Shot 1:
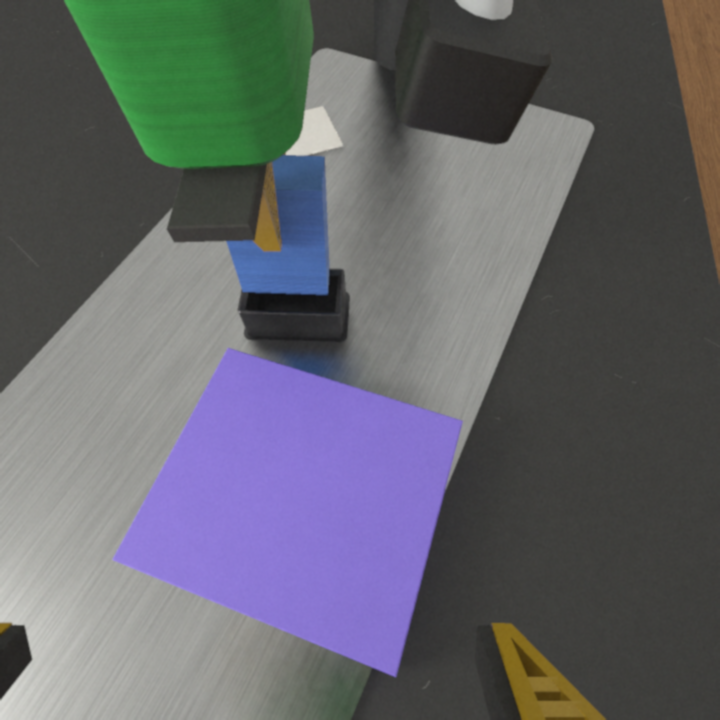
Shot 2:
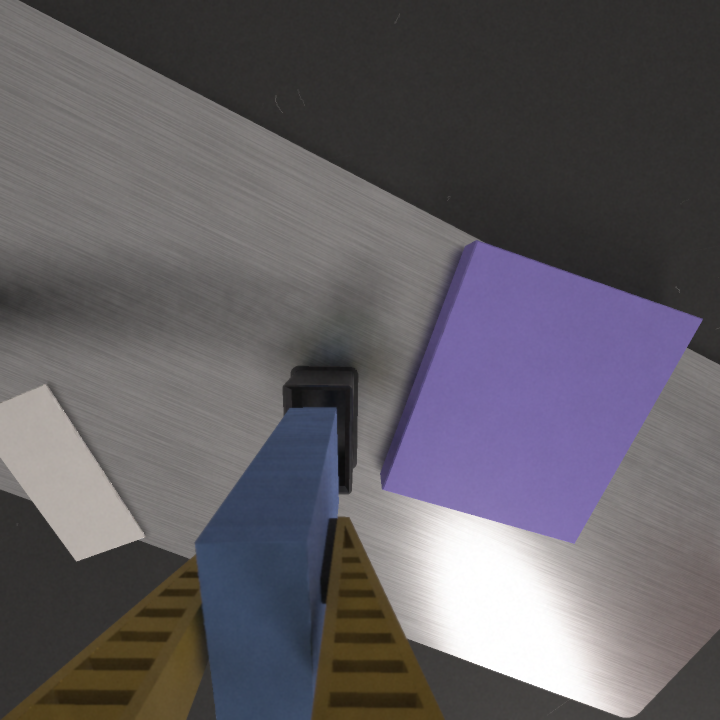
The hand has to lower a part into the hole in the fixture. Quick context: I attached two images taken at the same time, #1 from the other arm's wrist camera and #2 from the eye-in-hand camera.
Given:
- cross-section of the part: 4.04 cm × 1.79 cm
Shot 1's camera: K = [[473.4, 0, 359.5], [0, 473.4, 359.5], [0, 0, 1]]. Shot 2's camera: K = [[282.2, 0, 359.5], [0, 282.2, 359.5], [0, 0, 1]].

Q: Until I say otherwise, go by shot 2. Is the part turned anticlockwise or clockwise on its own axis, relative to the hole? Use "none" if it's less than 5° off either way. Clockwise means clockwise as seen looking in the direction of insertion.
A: none

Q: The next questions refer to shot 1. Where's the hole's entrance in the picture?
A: [292, 289]

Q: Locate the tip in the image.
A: [286, 278]

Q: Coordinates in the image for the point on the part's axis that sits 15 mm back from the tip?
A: [283, 258]

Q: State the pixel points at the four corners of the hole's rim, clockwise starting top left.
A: [251, 270], [338, 273], [335, 309], [244, 307]

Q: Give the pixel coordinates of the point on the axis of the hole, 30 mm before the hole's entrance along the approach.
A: [282, 249]

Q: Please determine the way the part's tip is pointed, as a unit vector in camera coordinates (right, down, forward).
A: [-0.03, 0.46, 0.89]

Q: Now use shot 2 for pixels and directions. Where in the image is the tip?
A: [315, 456]

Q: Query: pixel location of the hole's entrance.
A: [318, 441]

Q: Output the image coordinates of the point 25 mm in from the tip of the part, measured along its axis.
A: [303, 497]

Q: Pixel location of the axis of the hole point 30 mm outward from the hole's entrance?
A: [304, 488]

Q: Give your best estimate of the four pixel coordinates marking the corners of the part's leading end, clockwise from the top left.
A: [289, 407], [336, 407], [338, 502], [294, 502]

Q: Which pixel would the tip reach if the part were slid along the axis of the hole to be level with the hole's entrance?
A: [318, 444]

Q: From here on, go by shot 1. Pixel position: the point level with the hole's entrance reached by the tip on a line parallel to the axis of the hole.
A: [289, 289]

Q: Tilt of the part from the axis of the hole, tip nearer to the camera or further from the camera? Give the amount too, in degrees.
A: 1° further

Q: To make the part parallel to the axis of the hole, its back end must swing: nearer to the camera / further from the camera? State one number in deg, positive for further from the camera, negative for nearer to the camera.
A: 1
